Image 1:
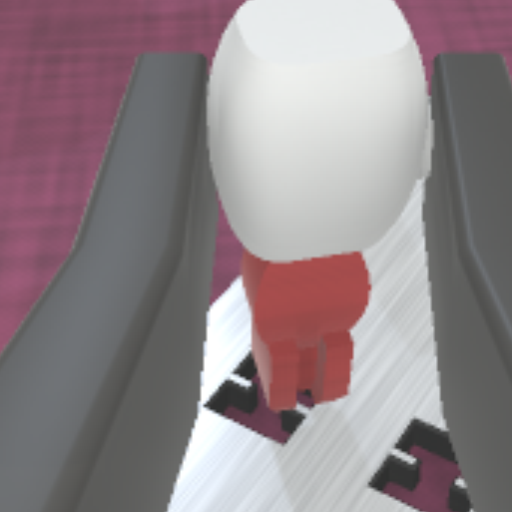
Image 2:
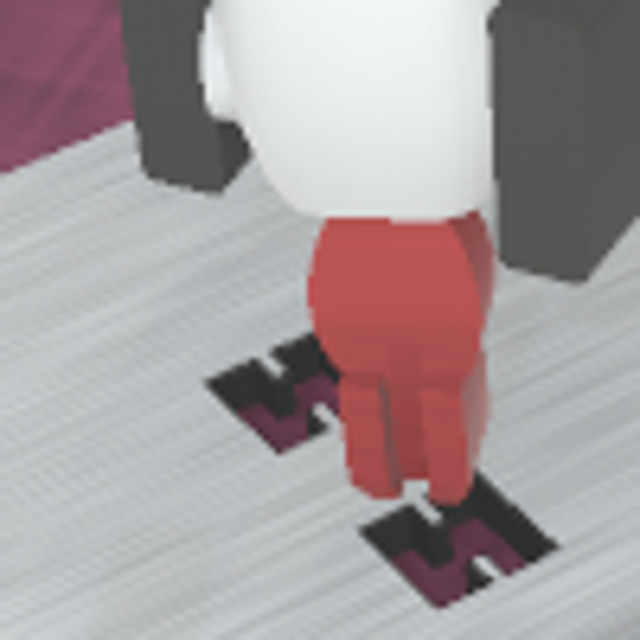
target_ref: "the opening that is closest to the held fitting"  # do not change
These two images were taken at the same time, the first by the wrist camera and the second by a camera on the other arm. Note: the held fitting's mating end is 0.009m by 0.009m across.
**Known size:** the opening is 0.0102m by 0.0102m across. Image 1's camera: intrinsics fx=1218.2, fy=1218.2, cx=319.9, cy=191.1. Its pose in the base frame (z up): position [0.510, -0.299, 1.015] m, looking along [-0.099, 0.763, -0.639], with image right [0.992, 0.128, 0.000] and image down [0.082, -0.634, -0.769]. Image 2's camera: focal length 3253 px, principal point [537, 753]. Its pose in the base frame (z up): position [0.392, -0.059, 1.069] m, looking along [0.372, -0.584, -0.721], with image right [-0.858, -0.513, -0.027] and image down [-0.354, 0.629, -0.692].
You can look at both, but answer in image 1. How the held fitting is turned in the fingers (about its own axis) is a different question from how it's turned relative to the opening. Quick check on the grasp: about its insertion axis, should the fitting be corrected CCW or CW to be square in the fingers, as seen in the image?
CW

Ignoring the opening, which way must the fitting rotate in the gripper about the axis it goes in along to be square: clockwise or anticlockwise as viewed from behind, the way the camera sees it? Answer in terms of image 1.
clockwise

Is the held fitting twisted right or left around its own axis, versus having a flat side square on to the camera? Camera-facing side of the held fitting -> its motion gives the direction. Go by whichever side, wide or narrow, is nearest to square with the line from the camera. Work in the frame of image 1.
Right

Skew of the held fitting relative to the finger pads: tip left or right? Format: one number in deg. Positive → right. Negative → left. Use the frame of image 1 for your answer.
-3.3

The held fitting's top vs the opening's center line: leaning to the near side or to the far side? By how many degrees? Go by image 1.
Near side, 2.5 degrees

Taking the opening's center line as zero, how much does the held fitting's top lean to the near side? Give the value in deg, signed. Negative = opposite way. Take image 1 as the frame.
+2.5

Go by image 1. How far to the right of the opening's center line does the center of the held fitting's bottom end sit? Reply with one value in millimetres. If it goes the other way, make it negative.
+3.4

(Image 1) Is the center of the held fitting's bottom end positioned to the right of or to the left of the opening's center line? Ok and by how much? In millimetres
Right, 3.4 mm

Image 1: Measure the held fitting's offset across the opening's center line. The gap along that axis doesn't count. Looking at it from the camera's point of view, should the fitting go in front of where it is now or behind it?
behind

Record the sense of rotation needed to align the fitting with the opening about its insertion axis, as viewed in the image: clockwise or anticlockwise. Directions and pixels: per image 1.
anticlockwise

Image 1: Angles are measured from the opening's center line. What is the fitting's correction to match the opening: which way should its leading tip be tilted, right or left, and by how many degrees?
Right, 3.1 degrees

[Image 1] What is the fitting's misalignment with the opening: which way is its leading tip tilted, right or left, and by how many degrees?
Left, 3.1 degrees
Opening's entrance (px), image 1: [268, 393]
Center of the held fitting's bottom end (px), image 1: [297, 383]
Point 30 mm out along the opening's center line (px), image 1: [260, 195]
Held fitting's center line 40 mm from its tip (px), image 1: [317, 103]
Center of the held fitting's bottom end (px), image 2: [423, 471]
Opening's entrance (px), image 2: [457, 538]
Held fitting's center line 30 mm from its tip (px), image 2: [384, 119]
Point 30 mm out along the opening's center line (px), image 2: [437, 208]
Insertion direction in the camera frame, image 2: [0.03, 0.69, 0.72]
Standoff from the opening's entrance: 3.9 mm
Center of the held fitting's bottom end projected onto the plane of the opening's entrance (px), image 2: [425, 511]
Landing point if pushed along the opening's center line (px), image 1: [298, 406]

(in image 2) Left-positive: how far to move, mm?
-2.2 mm

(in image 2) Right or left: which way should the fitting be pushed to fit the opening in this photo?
It should be pushed to the right.

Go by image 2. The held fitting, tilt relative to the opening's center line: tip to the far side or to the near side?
Near side

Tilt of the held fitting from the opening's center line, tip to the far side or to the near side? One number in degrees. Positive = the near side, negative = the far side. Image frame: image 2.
+3.6
